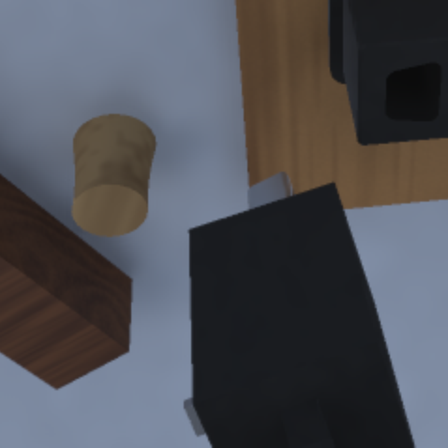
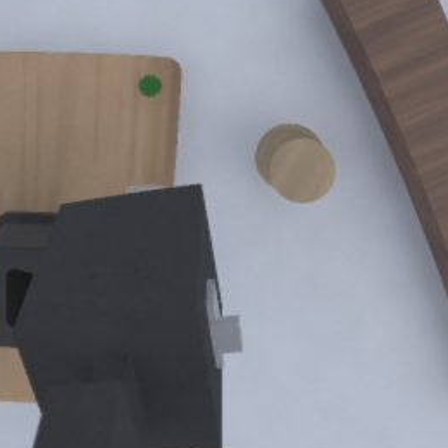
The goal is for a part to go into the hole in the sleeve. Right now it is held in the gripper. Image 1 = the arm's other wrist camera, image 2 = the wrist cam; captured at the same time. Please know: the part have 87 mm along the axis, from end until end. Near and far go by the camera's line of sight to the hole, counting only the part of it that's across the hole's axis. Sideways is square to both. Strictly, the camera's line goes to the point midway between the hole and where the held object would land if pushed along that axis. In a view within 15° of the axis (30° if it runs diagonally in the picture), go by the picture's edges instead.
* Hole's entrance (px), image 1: (413,94)
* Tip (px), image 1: (274,202)
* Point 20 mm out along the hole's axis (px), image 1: (442,196)
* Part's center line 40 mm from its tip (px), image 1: (305,394)
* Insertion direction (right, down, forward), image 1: [-0.15, -0.57, 0.81]
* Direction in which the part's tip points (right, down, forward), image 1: [-0.17, -0.36, 0.92]
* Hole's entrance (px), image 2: (28,299)
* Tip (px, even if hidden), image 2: (152,208)
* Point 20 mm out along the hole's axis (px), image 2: (3,343)
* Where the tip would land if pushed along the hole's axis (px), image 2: (152,206)
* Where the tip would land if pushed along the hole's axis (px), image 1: (273,195)

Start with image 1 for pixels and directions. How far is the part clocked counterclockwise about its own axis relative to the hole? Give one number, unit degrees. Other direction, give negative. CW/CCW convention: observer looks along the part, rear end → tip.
+14

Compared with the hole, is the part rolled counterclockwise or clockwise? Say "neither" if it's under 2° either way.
Counterclockwise

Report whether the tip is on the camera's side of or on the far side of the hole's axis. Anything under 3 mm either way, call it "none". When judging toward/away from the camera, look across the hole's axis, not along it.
Far side

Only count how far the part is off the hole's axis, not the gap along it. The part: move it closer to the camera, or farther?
Closer

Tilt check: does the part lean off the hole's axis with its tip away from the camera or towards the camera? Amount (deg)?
Away, 13°
